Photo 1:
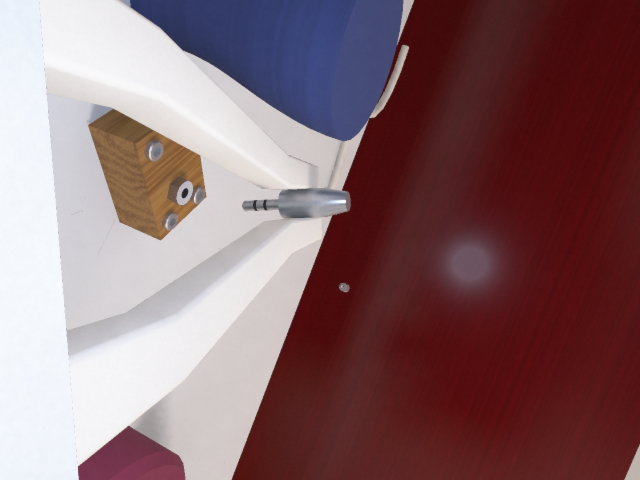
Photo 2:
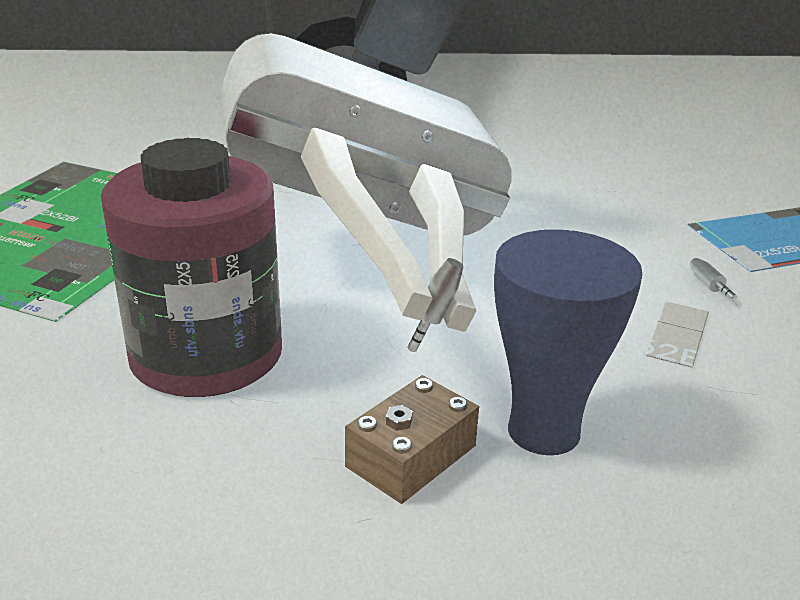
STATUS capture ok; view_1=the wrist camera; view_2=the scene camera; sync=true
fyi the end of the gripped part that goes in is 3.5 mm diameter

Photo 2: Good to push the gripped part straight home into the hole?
Not yet. Tilt the gripped part's rear end 21.6° left and 4.5° closer to the camera, pivoting on its tip. Shift the gripped part 3 mm left and 4 mm closer to the camera. Then guide it straight in.
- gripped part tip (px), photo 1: [243, 205]
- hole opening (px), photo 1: [184, 193]
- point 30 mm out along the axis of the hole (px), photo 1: [259, 223]
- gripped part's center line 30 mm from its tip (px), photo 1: [332, 202]
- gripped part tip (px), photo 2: [411, 349]
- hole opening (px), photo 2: [399, 413]
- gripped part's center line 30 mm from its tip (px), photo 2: [448, 276]
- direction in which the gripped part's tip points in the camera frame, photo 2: [-0.39, 0.81, 0.43]
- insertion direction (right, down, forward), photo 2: [-0.03, 0.85, 0.53]
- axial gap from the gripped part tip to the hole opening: 24 mm
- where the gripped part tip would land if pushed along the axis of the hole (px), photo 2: [409, 406]
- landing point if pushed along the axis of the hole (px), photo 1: [182, 181]
